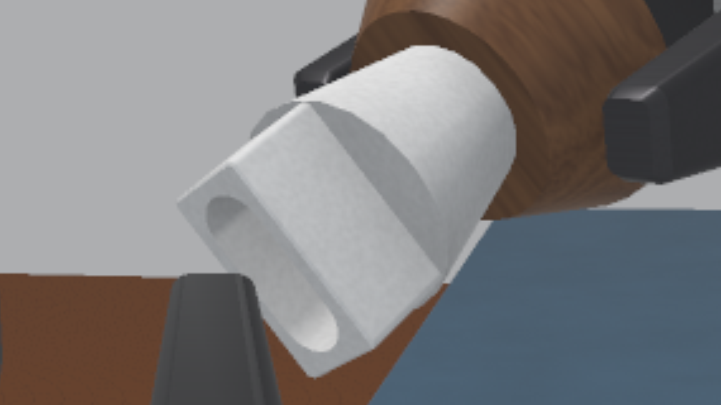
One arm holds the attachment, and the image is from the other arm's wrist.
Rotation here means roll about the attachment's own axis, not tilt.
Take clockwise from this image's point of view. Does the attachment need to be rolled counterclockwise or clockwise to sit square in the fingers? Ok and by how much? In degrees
Clockwise, 30 deg
